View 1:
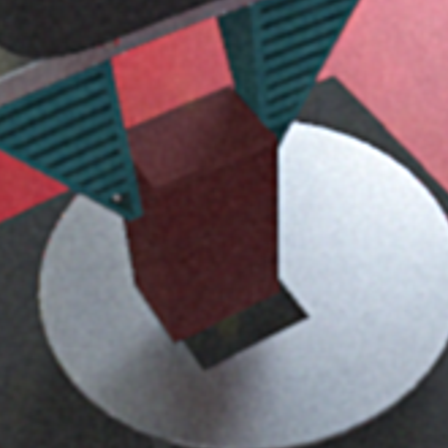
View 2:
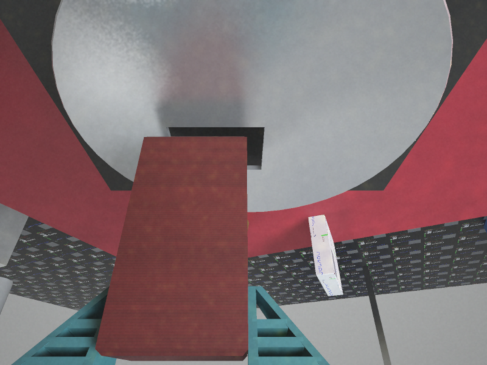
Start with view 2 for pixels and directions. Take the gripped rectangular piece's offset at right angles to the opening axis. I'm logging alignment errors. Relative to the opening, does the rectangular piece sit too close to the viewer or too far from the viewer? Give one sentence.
It sits too close to the viewer.
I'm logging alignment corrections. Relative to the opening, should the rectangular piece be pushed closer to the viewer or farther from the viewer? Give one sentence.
It should be pushed farther from the viewer.
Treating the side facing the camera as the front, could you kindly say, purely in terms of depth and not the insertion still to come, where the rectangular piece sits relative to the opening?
In front of it
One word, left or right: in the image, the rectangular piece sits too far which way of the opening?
left
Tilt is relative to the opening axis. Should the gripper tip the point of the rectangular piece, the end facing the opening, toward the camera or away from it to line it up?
Away from it
